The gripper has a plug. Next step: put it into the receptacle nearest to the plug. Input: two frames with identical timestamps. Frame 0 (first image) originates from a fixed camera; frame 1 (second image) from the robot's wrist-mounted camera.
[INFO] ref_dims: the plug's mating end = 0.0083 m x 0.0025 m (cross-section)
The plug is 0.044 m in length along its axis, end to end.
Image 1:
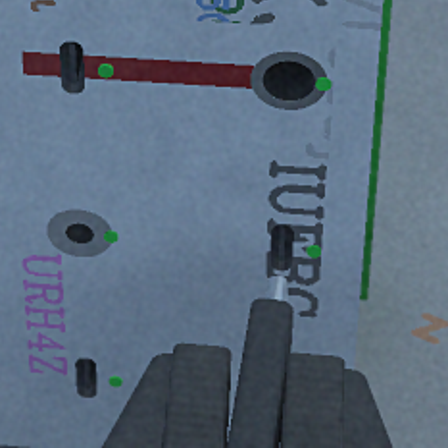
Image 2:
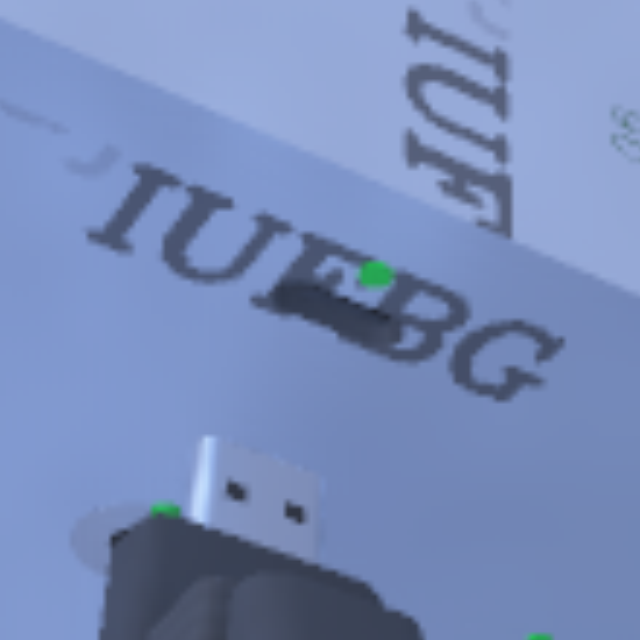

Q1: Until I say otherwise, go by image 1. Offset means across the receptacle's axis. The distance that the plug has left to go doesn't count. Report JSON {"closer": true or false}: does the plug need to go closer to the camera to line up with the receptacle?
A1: {"closer": false}
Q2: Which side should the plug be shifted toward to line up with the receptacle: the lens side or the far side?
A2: the far side
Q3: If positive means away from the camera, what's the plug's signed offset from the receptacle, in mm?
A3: -5 mm
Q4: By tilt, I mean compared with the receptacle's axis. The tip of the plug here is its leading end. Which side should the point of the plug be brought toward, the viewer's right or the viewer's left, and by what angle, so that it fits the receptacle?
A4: The viewer's left, 3.7°
